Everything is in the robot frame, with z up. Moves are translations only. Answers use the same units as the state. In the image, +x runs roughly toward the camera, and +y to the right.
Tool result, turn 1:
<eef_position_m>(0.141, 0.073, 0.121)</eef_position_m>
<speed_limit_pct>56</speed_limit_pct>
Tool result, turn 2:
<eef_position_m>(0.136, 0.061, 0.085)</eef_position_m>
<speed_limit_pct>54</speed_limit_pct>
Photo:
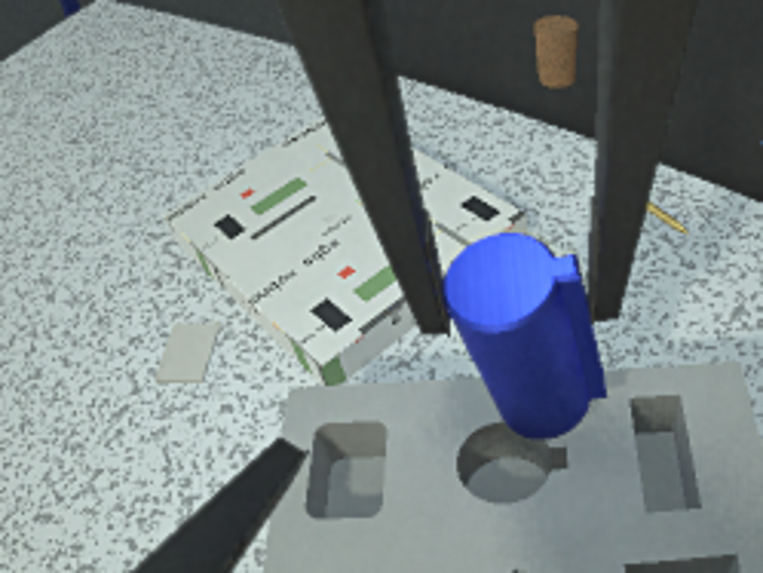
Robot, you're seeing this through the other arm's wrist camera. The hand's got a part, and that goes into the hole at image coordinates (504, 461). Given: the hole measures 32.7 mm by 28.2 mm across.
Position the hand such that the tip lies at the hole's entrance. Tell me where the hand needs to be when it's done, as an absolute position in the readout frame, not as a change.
(0.151, 0.048, 0.075)
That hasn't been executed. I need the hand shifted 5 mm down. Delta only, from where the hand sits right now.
(0.000, 0.000, -0.005)
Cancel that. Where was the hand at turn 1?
(0.141, 0.073, 0.121)
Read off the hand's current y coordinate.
0.061
